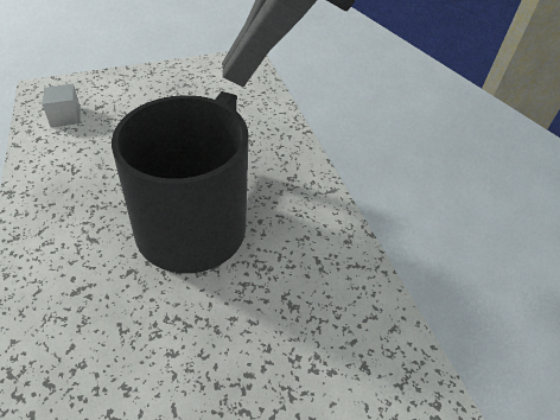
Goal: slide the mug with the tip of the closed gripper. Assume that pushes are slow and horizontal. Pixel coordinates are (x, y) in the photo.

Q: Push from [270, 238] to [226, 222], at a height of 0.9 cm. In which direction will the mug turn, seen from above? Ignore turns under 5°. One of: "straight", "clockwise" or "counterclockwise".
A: straight
